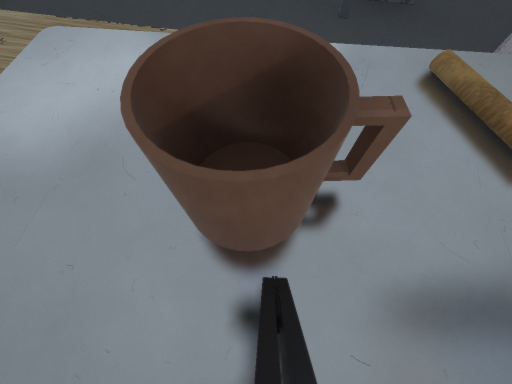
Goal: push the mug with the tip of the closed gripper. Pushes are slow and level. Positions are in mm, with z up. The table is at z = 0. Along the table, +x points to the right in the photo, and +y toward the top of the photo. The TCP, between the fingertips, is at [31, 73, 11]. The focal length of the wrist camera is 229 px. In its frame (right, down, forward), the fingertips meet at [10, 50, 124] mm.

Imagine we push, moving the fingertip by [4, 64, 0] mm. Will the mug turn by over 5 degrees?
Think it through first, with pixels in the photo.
The push goes from [274, 284] to [276, 180].
In the photo, it goes mostly up.
The center of mass is at [256, 159]. Projected to the push's height, it's at [256, 182].
The push's line passes right of the center of mass.
Pushing up, right of the center of mass, turns it counterclockwise.
Answer: Yes.
